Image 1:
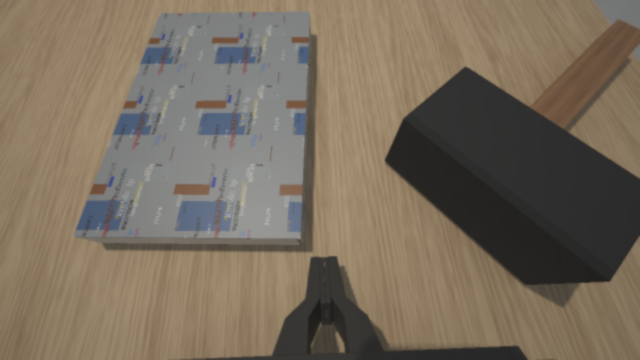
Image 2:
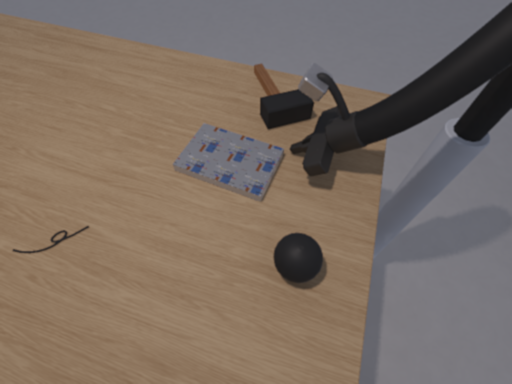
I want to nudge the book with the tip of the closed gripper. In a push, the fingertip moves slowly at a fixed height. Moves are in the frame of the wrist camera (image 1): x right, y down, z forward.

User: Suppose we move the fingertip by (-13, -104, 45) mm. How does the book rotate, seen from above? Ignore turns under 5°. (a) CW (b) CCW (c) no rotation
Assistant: c
